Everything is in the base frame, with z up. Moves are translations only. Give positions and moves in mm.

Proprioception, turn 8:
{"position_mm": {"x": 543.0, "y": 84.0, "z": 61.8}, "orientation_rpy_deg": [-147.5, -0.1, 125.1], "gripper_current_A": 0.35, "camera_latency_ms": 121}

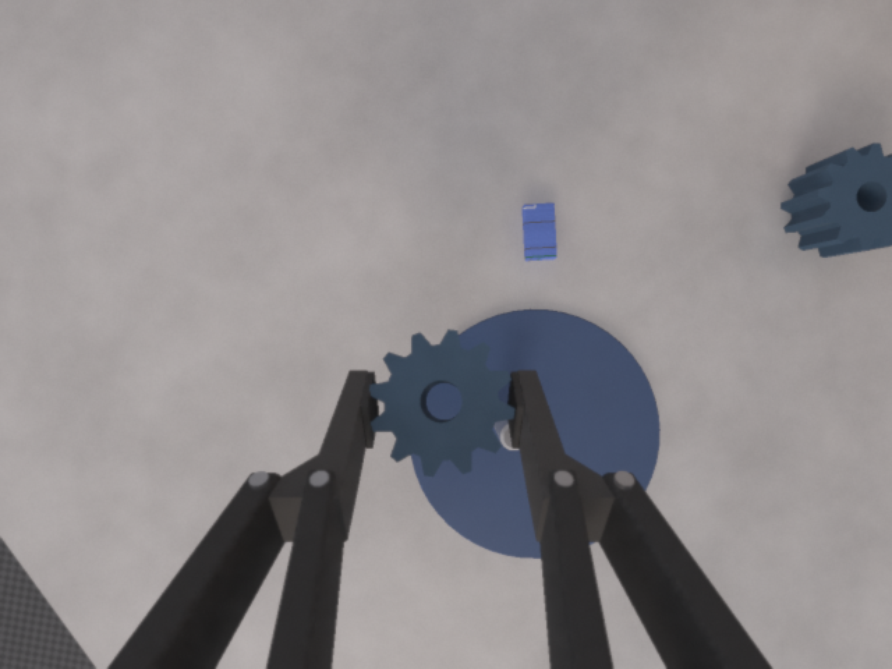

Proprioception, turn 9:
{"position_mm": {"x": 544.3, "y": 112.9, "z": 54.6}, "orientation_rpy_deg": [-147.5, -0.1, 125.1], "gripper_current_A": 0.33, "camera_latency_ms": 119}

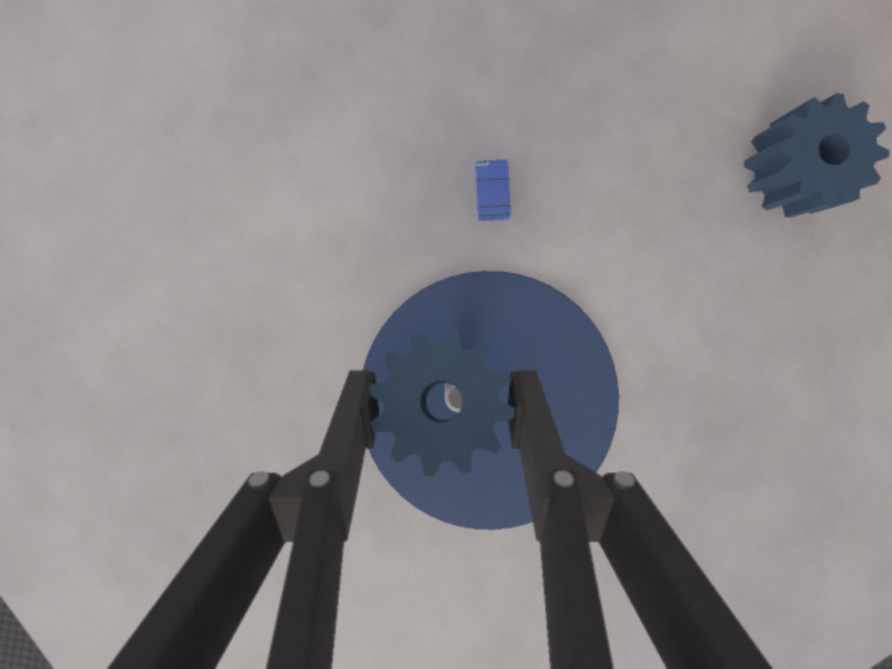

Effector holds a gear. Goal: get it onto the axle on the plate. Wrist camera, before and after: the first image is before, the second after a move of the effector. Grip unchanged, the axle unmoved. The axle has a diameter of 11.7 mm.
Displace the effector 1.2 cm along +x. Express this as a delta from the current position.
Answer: {"x": 12.0, "y": 0.0, "z": 0.0}
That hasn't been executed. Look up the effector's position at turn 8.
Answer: {"x": 543.0, "y": 84.0, "z": 61.8}
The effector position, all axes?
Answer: {"x": 544.3, "y": 112.9, "z": 54.6}
